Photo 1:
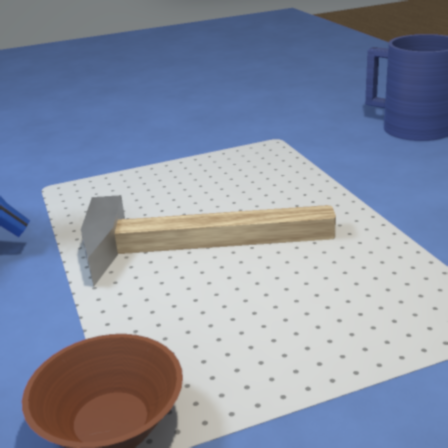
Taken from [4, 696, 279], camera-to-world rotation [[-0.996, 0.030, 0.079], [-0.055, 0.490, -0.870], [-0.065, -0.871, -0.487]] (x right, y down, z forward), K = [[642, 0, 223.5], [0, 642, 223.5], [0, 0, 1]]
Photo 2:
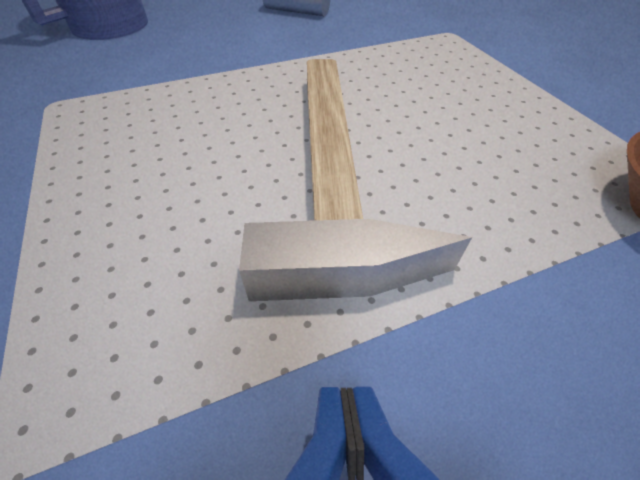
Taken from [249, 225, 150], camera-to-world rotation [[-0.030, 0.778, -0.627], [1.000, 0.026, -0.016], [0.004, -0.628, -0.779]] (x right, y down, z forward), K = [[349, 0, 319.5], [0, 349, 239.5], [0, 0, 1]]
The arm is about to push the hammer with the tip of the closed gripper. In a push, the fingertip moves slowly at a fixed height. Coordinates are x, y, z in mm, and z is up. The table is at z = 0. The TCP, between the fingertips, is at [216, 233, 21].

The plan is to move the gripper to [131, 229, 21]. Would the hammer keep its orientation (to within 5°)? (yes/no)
yes
